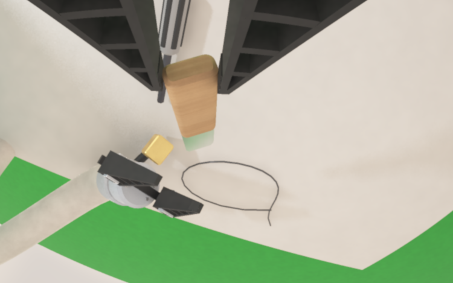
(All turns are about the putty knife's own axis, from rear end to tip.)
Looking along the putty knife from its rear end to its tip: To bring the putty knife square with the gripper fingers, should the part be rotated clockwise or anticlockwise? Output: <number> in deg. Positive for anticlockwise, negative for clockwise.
-20
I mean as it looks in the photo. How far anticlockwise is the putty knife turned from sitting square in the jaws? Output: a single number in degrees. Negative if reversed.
20
